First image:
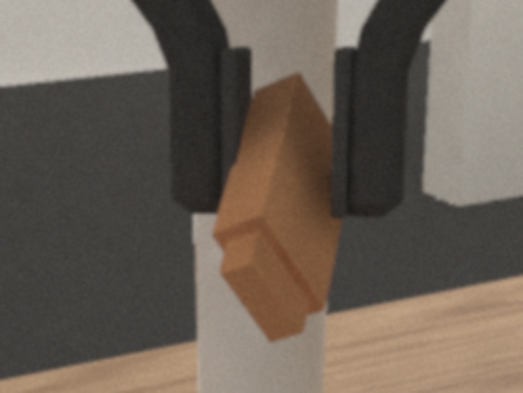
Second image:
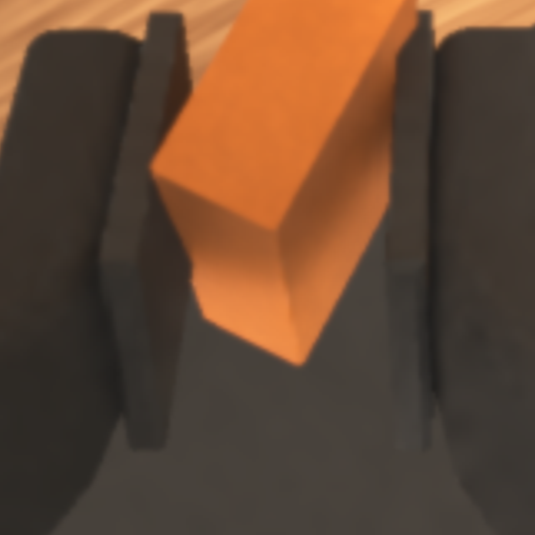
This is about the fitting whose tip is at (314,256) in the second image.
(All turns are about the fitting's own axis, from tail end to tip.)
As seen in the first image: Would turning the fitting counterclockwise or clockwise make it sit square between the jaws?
Clockwise
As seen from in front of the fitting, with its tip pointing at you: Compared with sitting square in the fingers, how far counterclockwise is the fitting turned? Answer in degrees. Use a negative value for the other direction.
26
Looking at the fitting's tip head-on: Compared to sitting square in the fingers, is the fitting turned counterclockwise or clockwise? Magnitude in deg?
Counterclockwise, 26°
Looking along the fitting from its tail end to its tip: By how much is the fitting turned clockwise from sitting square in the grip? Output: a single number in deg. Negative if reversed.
26
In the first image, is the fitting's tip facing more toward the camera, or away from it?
Toward
